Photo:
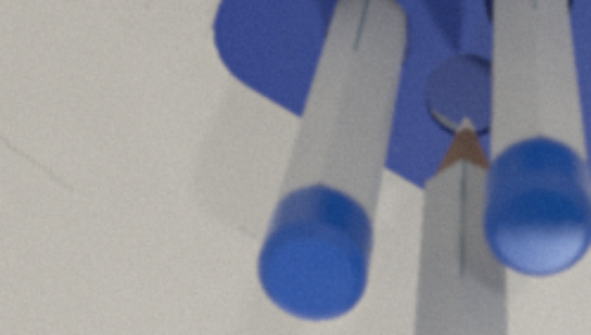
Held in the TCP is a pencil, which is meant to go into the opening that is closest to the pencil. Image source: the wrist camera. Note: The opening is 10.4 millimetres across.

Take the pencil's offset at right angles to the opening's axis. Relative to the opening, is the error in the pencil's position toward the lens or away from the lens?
Toward the lens

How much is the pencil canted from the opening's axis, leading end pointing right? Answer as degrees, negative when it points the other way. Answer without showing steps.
-1

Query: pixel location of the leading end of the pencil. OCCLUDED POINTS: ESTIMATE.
x=466, y=121

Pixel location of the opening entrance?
x=467, y=96

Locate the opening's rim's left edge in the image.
x=425, y=93

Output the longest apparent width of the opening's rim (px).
85 px

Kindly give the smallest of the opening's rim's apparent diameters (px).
83 px

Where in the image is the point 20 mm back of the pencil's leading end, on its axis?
x=465, y=196

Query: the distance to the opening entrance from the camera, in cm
16.8 cm

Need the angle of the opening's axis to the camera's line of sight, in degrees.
20°

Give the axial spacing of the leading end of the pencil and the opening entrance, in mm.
9.6 mm

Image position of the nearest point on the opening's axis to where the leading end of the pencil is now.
x=465, y=127

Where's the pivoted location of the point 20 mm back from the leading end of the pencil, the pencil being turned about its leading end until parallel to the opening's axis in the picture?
x=462, y=195

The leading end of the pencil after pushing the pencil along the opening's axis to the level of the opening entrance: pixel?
x=468, y=91
